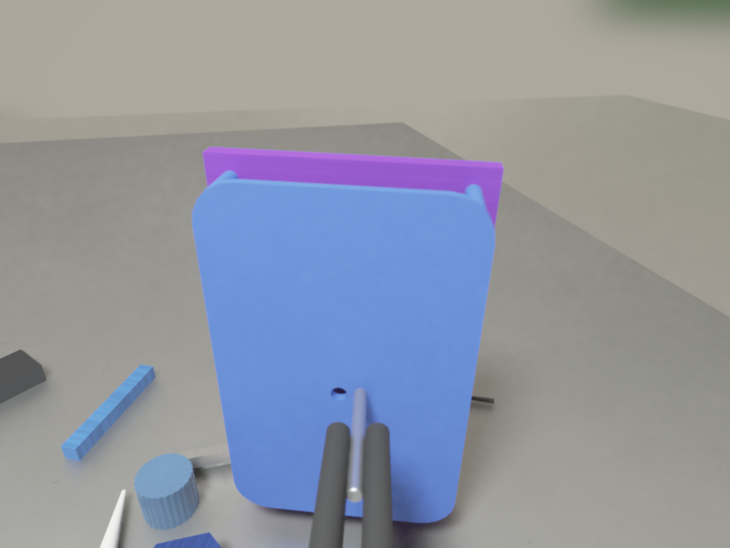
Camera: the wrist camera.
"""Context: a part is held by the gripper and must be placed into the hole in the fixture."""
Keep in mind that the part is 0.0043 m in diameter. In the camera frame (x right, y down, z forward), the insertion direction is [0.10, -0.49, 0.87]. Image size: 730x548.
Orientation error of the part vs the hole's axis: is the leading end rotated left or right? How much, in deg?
left, 4°

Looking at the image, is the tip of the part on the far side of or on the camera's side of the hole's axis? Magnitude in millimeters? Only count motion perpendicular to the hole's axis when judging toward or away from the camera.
camera's side, 3.7 mm

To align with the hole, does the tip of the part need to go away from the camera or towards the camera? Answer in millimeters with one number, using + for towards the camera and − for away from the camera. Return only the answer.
-3.7

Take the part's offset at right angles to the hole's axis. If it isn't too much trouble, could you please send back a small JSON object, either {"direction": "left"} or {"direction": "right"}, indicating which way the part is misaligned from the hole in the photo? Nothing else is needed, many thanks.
{"direction": "right"}

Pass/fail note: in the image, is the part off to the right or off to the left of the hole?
Off to the right

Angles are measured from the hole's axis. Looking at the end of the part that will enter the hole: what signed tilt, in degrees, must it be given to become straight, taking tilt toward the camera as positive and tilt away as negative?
10°

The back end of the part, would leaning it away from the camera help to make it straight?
Yes

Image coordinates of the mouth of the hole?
[339, 394]

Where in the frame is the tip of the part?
[360, 392]

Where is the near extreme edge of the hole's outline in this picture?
[340, 387]

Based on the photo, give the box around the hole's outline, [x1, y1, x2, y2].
[330, 387, 347, 400]

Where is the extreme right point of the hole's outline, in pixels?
[347, 395]

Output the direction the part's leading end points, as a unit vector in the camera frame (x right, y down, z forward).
[0.00, -0.35, 0.94]

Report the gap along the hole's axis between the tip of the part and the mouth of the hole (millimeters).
1.5 mm

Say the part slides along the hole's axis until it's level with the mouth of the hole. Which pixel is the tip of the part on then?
[361, 389]
